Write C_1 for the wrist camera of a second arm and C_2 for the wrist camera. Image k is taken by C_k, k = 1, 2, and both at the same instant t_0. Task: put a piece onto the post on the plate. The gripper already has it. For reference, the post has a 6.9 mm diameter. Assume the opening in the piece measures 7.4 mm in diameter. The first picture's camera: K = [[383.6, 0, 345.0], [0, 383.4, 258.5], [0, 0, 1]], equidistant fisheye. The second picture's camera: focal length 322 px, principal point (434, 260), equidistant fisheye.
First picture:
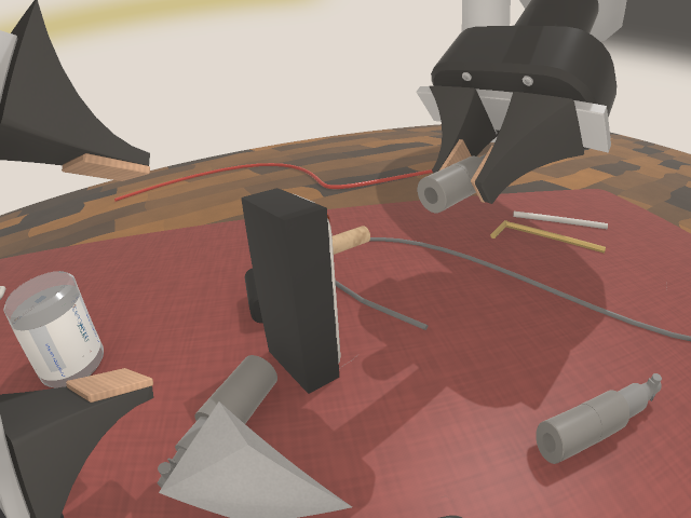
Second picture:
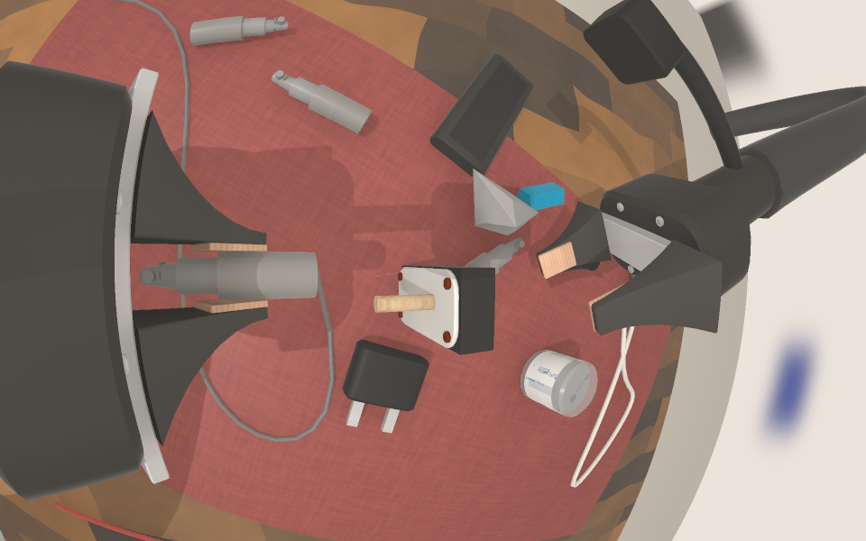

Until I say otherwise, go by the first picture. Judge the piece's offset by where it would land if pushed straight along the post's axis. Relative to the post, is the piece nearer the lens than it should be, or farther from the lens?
Nearer
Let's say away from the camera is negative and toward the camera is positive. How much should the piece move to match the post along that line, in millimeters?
-17.7 mm
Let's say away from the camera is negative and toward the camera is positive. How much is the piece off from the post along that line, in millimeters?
+17.7 mm
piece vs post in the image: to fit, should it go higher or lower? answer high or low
low
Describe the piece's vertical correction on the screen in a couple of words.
Move it down
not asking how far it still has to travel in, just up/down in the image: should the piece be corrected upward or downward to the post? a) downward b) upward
a
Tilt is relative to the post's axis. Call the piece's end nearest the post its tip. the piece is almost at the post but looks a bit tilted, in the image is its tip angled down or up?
its tip is angled down.
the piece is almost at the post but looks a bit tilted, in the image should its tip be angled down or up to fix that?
its tip should be angled up.
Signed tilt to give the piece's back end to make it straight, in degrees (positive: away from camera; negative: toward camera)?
+3°
